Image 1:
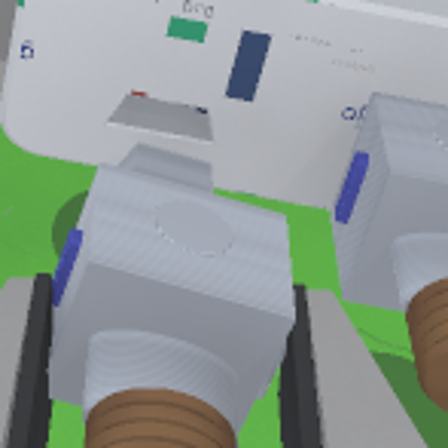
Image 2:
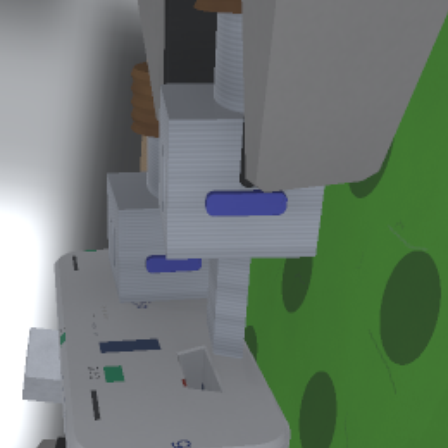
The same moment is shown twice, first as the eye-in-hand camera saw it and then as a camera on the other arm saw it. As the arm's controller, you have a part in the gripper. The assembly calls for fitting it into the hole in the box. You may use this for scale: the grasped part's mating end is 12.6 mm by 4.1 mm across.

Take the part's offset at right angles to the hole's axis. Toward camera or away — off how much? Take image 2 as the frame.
2.5 mm away from the camera.

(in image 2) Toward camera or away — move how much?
2.5 mm toward the camera.

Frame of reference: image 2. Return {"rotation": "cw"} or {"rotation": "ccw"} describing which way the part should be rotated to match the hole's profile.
{"rotation": "ccw"}

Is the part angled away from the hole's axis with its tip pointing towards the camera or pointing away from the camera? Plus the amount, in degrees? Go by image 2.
0.5 degrees away

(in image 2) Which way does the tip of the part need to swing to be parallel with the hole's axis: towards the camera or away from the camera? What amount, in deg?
0.5 degrees towards
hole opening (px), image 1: (164, 118)
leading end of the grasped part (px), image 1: (169, 164)
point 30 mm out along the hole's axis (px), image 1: (158, 273)
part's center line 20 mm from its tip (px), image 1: (166, 266)
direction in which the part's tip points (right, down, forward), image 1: [0.08, -0.53, 0.84]
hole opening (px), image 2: (198, 368)
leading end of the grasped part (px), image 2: (222, 338)
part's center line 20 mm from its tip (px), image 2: (231, 211)
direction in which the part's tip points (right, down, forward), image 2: [0.02, 0.86, 0.52]
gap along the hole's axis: 4.0 mm
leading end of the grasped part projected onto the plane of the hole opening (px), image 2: (221, 361)
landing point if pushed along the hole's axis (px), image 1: (170, 146)
